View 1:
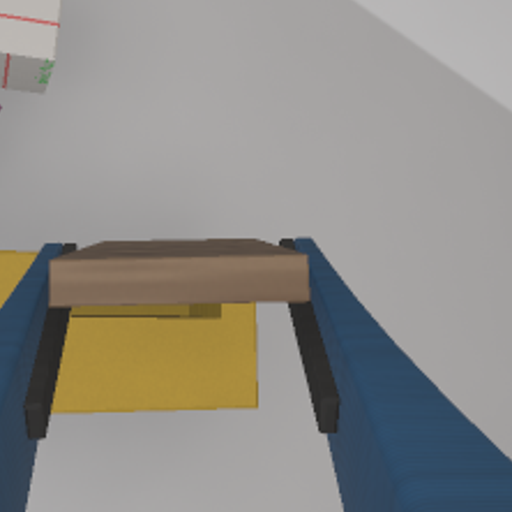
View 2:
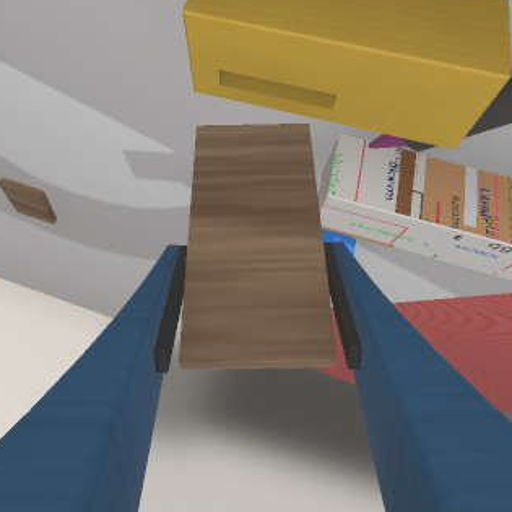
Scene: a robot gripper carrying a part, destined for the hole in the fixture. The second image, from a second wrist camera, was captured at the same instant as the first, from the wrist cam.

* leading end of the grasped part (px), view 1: [178, 253]
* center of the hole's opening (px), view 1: [148, 301]
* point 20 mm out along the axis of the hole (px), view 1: [172, 302]
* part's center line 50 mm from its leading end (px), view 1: [178, 272]
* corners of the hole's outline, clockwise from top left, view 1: [73, 284], [220, 287], [220, 318], [71, 317]
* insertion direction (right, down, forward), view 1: [-0.26, 0.26, 0.93]
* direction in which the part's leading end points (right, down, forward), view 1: [0.01, 0.16, 0.99]
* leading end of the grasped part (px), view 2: [252, 130]
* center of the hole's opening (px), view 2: [276, 89]
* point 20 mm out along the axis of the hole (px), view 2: [258, 148]
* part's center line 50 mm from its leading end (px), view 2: [256, 302]
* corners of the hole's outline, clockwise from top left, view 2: [218, 69], [336, 95], [332, 109], [219, 84]
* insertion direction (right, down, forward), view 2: [0.25, -0.83, 0.50]
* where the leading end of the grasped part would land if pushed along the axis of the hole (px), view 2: [260, 107]
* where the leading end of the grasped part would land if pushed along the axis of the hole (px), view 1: [168, 255]
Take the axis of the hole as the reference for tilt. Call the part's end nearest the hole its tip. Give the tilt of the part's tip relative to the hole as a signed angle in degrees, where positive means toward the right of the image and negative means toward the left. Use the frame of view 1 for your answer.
+15°
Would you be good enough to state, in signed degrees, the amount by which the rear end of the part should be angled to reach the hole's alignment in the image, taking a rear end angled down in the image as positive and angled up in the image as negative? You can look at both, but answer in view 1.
-6°
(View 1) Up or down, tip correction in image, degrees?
Down 6°
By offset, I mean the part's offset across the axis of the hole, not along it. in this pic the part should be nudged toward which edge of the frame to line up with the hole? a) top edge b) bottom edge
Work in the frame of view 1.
b
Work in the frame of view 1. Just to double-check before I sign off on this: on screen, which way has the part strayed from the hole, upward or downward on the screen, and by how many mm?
Upward, 9.8 mm
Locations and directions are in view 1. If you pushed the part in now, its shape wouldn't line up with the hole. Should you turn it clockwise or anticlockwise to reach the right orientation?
Turn it clockwise.
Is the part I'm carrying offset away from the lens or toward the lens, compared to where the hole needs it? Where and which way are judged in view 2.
It's offset away from the lens.
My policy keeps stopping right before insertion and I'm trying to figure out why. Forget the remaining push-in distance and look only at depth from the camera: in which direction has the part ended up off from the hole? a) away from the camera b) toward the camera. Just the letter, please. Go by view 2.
a
